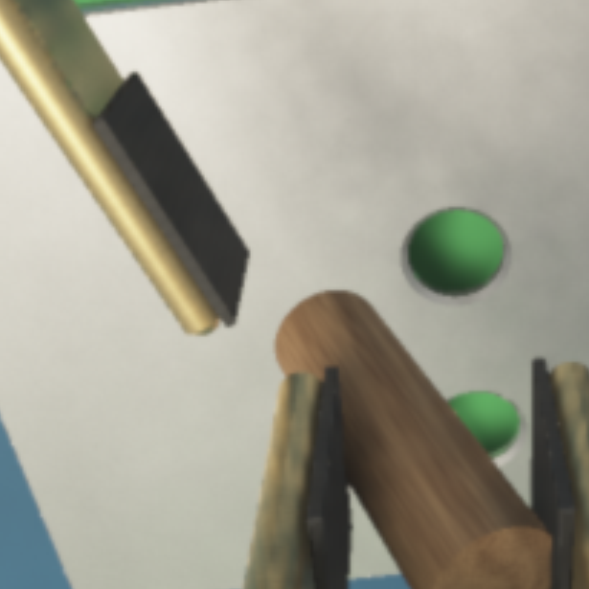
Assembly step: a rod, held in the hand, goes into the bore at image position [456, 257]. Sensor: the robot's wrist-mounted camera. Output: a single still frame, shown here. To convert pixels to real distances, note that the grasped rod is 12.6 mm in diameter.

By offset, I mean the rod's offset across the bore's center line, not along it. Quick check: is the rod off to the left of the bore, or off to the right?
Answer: It's off to the left.
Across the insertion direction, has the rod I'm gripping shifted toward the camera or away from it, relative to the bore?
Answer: It has shifted toward the camera.
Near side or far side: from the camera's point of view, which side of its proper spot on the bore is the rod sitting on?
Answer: Near side
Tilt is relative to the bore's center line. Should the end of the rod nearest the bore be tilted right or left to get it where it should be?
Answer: right
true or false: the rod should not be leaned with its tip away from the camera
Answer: true
